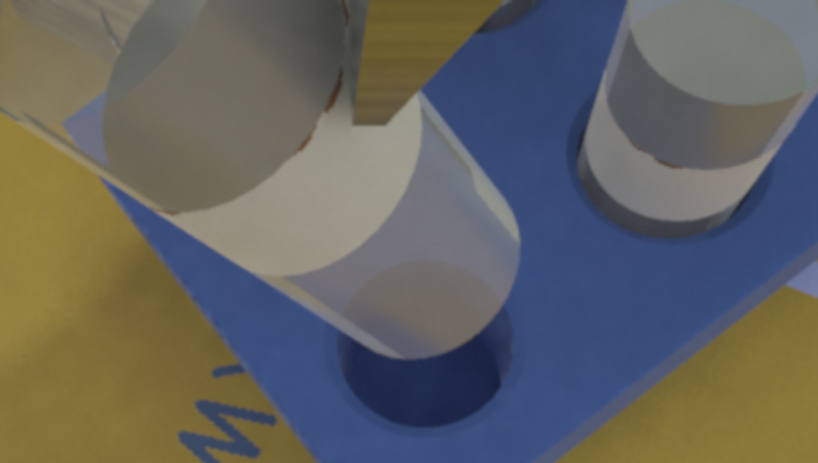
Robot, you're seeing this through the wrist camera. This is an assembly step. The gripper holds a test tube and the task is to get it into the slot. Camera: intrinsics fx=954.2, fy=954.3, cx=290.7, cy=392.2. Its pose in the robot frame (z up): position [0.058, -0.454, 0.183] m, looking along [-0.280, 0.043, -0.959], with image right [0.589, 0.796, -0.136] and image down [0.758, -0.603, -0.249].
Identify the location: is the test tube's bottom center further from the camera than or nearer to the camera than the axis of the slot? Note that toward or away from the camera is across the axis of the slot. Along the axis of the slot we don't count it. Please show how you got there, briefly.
Bottom at (424, 265), slot at (424, 338)
Gap along the axis ≈ 24.5 mm
Pushed straight in, it lands at (424, 322)
Its miss has a component of 16.1 px further from the camera
Scale that way ≈ 5.89 px/mm
Offset = 16.1 / 5.89 = 2.7 mm
Answer: further
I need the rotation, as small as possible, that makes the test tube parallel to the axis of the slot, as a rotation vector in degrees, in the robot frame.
[-17, 14, 0]
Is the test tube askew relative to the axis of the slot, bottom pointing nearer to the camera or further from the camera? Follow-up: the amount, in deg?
nearer, 1°
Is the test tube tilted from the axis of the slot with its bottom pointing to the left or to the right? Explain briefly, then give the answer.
Bottom at (424, 265)
50 mm back along its center line: (218, 78)
If it were straight, that would be at (423, 49)
The difference has a component of 209.6 px to the left
At about 10.99 px/mm, that's 209.6 / 10.99 = 19.1 mm
Its upper end leans asin(19.1 / 50) = 22° that way, so its bottom points to the right
Answer: right
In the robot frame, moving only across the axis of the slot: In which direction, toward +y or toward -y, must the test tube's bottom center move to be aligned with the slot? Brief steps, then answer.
Move to the right ≈ -0.1 mm, along [0.62, 0.79, 0.00]
Move further from the camera ≈ -2.7 mm, along [-0.79, 0.62, 0.00]
y: -0.1 × 0.79 + -2.7 × 0.62 = -1.8 mm
Answer: -y
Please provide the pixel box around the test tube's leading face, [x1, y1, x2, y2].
[344, 182, 511, 350]
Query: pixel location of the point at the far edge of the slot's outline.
(423, 255)
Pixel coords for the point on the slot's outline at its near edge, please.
(424, 425)
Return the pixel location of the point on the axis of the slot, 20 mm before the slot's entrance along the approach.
(423, 295)
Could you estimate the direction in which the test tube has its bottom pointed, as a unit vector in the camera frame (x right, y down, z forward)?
[0.50, 0.24, 0.83]
